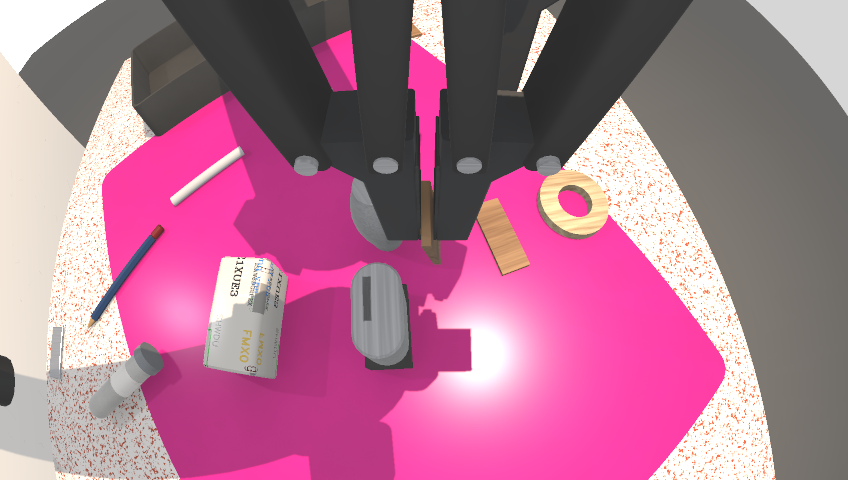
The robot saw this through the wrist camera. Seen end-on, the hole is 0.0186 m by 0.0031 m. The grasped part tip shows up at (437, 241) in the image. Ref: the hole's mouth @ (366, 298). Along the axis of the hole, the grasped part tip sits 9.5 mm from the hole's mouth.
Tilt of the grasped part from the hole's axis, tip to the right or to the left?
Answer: right

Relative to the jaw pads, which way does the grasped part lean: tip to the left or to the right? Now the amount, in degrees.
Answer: right, 5°

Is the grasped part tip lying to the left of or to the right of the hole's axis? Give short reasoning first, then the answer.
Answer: Tip at (437, 241), hole at (366, 298)
Gap along the axis ≈ 9.5 mm
Pushed straight in, it lands at (436, 251)
Its miss has a component of 78.2 px to the right
Scale that way ≈ 2.42 px/mm
Offset = 78.2 / 2.42 = 32.3 mm
=> right

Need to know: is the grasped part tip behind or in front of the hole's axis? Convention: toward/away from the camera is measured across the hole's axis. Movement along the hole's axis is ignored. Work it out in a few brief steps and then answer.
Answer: Tip at (437, 241), hole at (366, 298)
Gap along the axis ≈ 9.5 mm
Pushed straight in, it lands at (436, 251)
Its miss has a component of 32.2 px away from the viewer
Scale that way ≈ 2.28 px/mm
Offset = 32.2 / 2.28 = 14.1 mm
=> behind

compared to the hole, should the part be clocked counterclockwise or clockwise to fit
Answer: counterclockwise

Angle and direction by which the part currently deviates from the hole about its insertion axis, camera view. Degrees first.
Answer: 4° clockwise

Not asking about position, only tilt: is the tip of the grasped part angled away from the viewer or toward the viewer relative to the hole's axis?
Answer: away

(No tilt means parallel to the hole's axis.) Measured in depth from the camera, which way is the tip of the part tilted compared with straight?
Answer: Away from the camera

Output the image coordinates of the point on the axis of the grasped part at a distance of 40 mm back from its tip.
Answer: (428, 219)

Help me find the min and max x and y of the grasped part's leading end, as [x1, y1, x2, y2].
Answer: [433, 219, 440, 264]

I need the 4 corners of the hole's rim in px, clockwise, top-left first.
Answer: (362, 276), (370, 276), (371, 320), (363, 320)

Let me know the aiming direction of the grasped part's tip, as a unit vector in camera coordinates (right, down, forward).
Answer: [0.09, 0.17, 0.98]

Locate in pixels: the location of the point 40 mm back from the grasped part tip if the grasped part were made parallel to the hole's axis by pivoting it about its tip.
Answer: (439, 186)

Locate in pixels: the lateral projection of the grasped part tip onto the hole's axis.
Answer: (362, 291)
